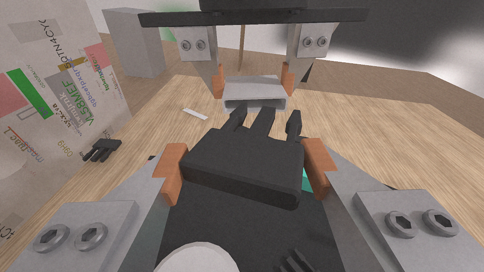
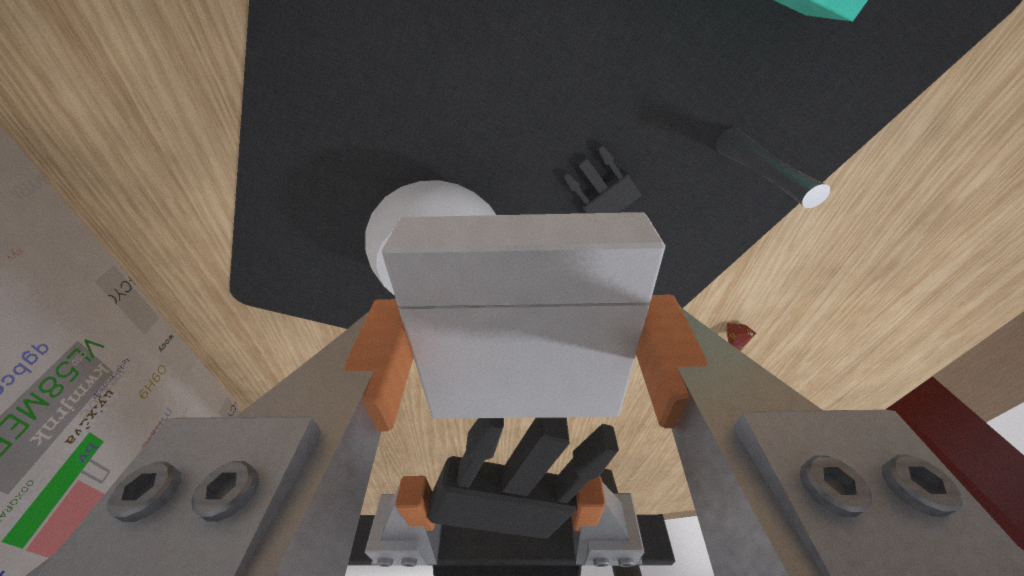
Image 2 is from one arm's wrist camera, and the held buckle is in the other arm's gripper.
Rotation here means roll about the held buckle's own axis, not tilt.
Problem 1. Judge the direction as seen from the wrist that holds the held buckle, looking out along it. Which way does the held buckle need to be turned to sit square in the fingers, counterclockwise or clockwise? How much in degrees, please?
counterclockwise, 0.3°
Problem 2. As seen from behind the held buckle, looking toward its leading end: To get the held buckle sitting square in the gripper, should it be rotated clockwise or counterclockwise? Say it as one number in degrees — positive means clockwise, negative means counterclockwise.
-0.3
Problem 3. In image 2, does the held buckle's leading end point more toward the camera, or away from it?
toward
